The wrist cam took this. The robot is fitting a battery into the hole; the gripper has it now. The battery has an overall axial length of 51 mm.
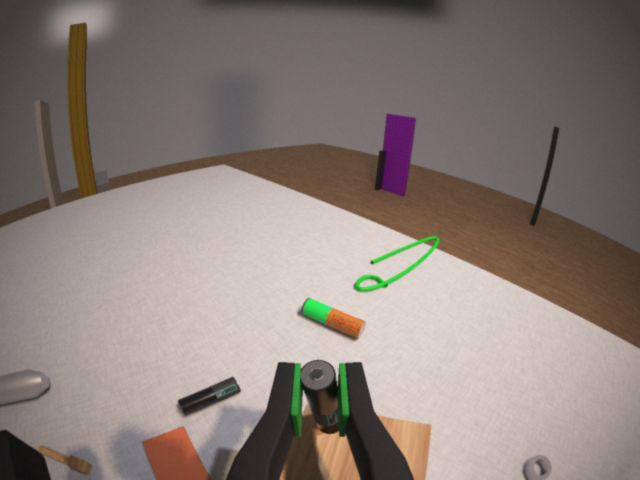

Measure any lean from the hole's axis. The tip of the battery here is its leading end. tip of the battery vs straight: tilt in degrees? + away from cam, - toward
+9°

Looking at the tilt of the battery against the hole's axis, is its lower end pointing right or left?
right

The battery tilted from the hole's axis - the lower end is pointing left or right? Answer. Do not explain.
right
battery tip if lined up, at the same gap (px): [331, 414]
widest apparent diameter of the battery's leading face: 27 px
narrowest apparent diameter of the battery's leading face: 24 px
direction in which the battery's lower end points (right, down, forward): [0.10, 0.81, 0.57]
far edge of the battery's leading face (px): [329, 403]
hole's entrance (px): [329, 422]
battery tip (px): [327, 414]
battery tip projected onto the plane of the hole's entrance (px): [325, 423]
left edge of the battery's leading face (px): [314, 413]
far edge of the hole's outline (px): [331, 412]

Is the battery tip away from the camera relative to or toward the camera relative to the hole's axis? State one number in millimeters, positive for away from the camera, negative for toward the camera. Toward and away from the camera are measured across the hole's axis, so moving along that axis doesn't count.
-0.6
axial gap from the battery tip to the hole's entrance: 11.2 mm
